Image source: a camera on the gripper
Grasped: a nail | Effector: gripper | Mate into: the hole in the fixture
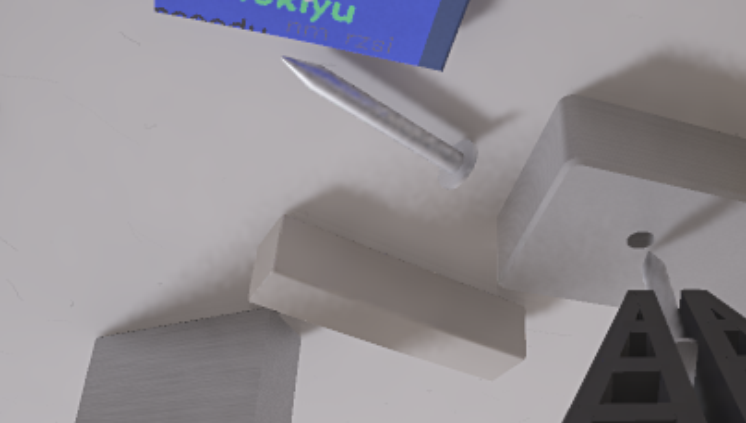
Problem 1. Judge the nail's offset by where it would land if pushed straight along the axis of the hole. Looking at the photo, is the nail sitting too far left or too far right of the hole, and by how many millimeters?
Too far right, 1.3 mm
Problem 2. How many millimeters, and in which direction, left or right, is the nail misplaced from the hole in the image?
1.3 mm, right
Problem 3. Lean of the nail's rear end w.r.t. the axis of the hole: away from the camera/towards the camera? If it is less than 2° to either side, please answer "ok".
towards
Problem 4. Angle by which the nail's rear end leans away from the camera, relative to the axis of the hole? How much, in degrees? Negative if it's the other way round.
-28
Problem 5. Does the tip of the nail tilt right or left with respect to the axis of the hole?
left
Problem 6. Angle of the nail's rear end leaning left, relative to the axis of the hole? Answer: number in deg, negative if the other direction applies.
-3
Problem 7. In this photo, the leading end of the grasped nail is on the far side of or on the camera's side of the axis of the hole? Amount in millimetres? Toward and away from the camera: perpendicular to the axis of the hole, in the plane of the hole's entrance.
4.2 mm to the far side
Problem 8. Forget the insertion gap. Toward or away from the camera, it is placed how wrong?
Too far away from the camera
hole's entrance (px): x=640, y=240
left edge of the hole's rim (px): x=626, y=242
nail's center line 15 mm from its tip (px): x=658, y=288
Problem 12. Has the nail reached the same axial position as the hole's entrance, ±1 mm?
yes
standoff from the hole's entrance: 0.3 mm
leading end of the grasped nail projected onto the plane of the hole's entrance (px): x=648, y=251
